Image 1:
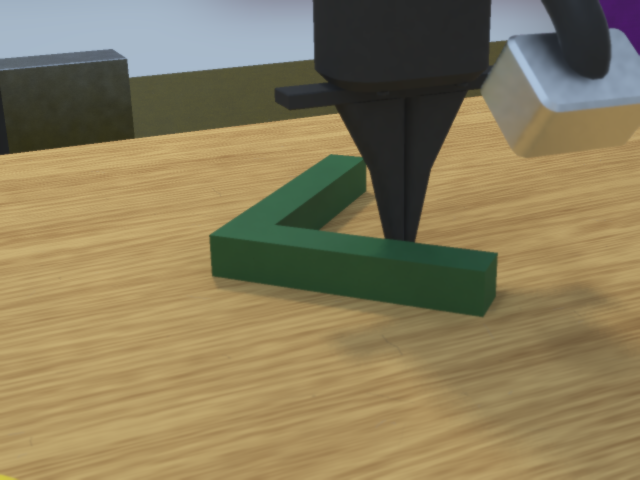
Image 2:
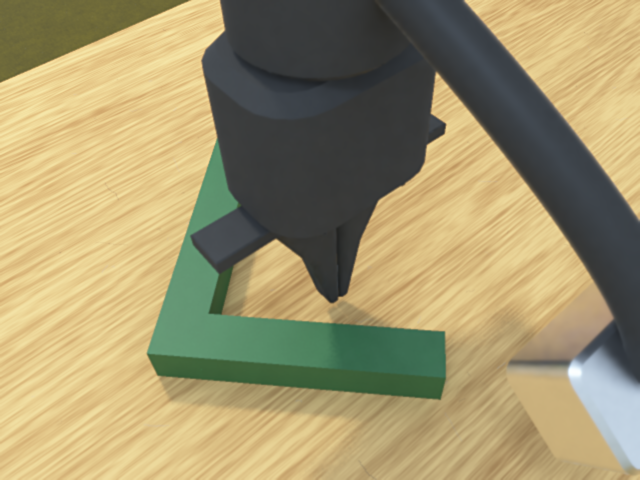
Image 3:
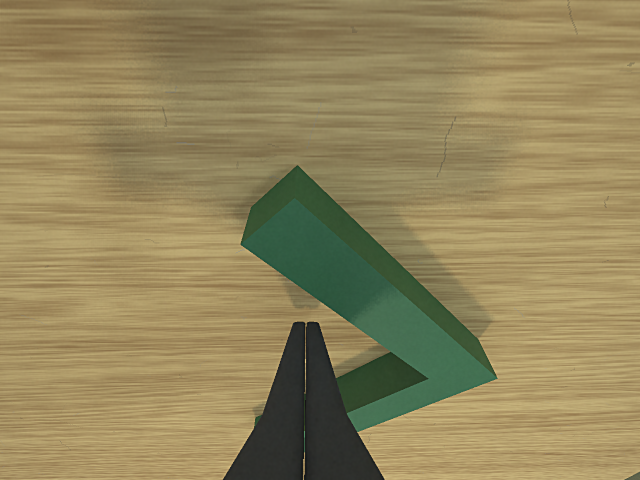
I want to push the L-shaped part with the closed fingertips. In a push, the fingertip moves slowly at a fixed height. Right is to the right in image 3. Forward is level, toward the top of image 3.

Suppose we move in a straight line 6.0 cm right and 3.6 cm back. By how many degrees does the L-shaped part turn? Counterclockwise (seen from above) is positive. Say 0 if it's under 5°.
-11

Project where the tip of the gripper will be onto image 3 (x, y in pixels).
(440, 375)

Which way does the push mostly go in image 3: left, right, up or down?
right

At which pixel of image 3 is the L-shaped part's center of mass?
(360, 364)
